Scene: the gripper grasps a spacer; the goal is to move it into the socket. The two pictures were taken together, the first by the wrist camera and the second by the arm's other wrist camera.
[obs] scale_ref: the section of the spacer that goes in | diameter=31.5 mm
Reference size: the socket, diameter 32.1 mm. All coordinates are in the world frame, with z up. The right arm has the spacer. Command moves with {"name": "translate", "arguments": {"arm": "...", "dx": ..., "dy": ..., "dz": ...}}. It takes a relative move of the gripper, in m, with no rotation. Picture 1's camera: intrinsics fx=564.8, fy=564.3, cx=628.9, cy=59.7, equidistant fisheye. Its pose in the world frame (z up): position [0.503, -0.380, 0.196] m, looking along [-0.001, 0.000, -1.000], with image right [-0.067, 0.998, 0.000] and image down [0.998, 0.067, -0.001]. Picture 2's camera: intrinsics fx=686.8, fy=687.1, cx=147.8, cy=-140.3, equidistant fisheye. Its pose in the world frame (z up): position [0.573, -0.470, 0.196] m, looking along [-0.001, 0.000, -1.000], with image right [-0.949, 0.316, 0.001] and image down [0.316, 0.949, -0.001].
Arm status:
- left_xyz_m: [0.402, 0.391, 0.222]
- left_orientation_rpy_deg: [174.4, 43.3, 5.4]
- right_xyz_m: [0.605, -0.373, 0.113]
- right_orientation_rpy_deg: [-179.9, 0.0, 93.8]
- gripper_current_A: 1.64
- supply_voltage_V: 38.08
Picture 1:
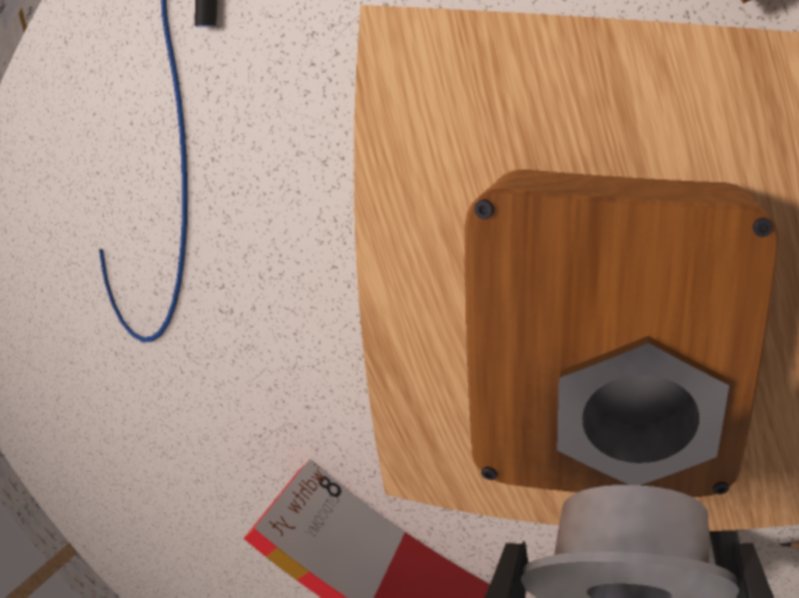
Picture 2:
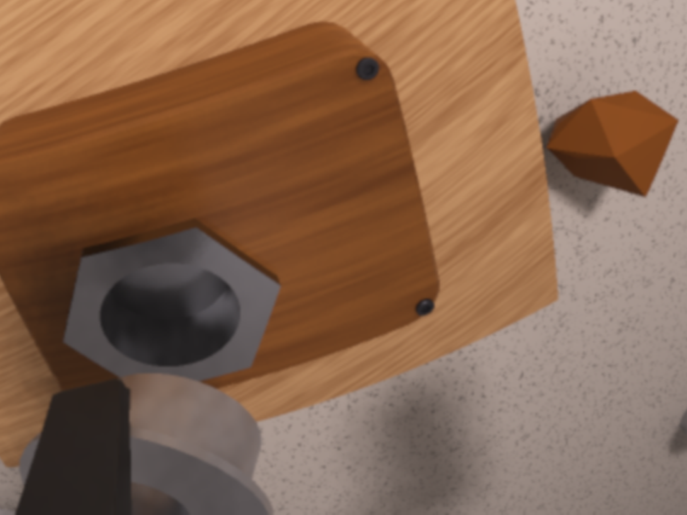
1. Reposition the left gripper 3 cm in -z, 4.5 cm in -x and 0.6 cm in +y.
{"name": "translate", "arguments": {"arm": "left", "dx": -0.045, "dy": 0.006, "dz": -0.030}}
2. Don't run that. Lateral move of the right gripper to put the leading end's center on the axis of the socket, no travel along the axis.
{"name": "translate", "arguments": {"arm": "right", "dx": 0.000, "dy": 0.002, "dz": 0.000}}
